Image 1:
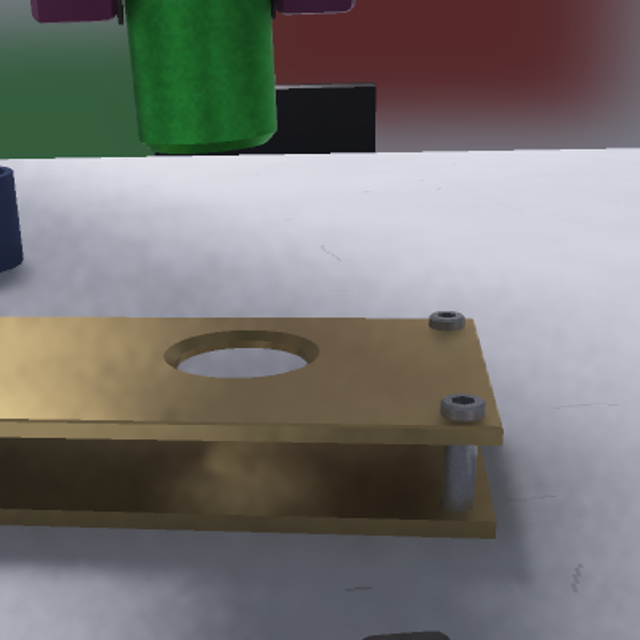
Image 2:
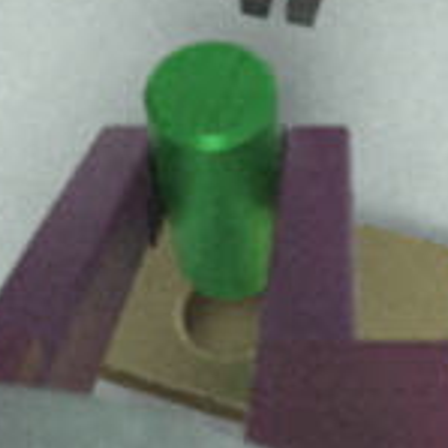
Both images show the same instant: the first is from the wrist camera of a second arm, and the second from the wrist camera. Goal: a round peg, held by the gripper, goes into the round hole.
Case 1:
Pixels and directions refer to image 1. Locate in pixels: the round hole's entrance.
[241, 352]

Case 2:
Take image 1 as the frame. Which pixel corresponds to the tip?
[208, 144]

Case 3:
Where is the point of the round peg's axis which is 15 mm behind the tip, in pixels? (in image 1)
[201, 46]

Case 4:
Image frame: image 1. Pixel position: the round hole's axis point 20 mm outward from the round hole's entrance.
[237, 240]

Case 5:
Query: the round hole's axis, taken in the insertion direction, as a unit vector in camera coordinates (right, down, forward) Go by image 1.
[0.03, 0.91, 0.42]

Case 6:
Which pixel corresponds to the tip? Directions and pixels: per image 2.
[229, 255]

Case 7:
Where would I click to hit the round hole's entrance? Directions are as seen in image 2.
[227, 310]

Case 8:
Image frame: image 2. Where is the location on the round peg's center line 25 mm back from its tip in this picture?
[222, 198]

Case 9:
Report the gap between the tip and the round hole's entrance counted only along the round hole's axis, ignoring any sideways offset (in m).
0.0357

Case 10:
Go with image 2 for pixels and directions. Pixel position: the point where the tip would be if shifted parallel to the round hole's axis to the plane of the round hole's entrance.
[243, 318]

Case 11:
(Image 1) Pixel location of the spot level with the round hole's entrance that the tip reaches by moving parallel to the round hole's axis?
[217, 350]

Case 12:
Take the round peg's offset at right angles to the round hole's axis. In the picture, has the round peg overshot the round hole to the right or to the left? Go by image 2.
It has overshot to the right.

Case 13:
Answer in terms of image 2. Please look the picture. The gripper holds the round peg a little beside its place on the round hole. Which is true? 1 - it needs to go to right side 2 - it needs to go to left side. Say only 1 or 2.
2

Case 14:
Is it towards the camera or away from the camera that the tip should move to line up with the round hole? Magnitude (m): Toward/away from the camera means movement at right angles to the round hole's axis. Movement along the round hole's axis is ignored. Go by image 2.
0.0031 m away

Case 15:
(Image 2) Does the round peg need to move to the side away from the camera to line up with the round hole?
Yes
